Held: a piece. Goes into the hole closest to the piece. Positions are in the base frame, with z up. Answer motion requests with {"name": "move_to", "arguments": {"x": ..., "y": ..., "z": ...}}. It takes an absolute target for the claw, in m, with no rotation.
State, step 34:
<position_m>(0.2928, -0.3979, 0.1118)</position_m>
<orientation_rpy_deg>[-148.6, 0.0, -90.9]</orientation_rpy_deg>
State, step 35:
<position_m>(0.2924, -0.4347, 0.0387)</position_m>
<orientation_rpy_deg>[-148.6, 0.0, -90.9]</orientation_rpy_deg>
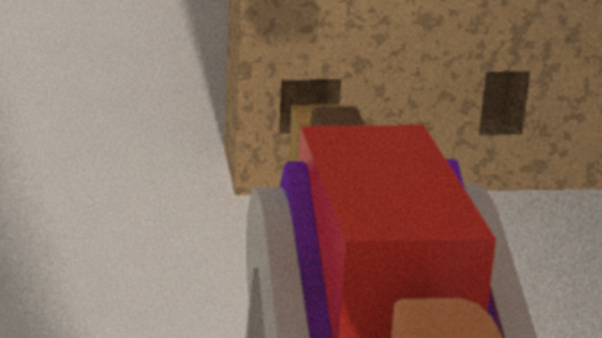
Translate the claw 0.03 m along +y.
{"name": "move_to", "arguments": {"x": 0.2924, "y": -0.4047, "z": 0.0387}}
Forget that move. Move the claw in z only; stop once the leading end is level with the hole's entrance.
{"name": "move_to", "arguments": {"x": 0.2924, "y": -0.4347, "z": 0.0320}}
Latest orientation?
[-148.6, 0.0, -90.9]
